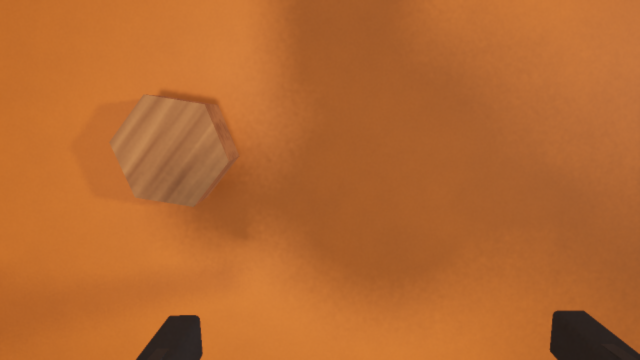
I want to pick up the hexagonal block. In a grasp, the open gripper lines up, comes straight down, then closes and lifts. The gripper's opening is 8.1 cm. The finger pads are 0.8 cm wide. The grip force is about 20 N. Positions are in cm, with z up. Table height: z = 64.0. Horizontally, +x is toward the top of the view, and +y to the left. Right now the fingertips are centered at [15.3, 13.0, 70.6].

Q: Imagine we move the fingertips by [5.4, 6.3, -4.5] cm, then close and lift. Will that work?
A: No.

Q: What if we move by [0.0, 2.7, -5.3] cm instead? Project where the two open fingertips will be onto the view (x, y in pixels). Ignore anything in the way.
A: [173, 254] and [395, 251]

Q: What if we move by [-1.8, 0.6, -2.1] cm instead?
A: [206, 351] and [483, 348]
